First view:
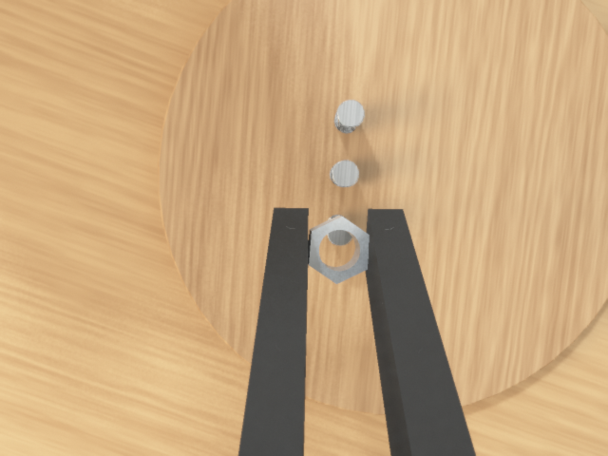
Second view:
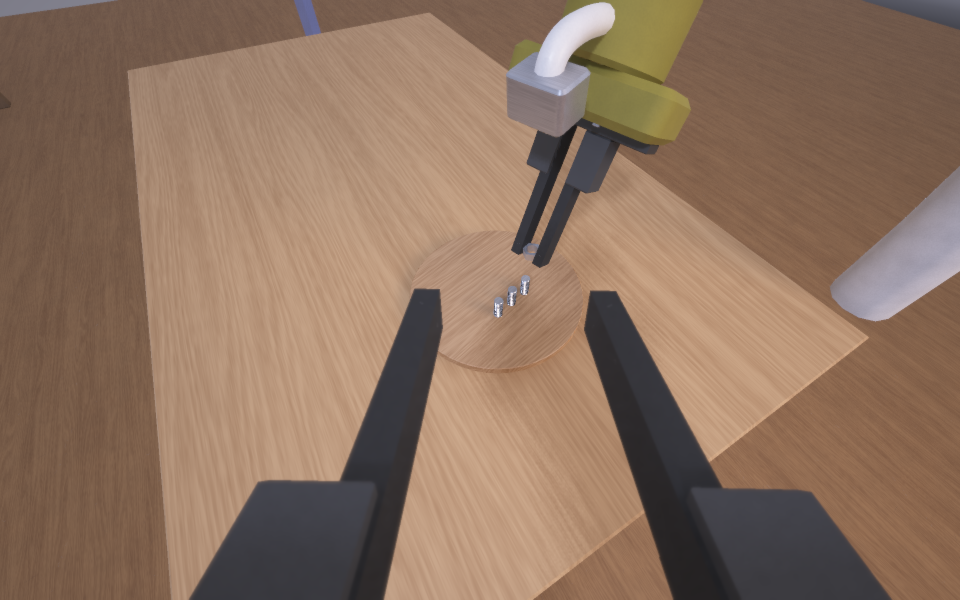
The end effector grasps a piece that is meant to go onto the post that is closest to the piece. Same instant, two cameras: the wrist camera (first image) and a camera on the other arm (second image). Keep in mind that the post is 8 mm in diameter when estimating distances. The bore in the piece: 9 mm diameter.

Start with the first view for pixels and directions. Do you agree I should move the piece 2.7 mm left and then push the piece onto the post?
Not yet. That move goes the wrong way. Swing the piece's rear end 5° left, pivoting on its leading end. Move the piece 2.7 mm right. Then slide it straight on.
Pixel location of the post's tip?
(340, 232)
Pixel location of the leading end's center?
(335, 247)
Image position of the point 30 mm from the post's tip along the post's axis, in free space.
(347, 246)
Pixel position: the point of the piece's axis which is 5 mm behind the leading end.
(338, 249)
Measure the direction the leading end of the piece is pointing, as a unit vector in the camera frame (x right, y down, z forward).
[-0.06, -0.07, 1.00]
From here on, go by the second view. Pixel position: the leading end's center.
(531, 255)
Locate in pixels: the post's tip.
(525, 278)
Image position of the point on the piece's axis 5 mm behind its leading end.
(532, 250)
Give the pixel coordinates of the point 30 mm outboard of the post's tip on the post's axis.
(528, 254)
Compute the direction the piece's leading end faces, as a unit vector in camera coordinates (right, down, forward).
[0.07, 0.60, 0.80]
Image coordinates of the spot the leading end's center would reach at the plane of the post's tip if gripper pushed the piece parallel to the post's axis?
(528, 279)
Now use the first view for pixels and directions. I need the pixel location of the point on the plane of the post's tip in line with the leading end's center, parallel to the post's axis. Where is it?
(331, 233)
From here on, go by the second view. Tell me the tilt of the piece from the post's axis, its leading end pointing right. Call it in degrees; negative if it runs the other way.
5
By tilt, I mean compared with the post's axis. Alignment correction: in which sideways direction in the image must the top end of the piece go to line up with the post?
Right
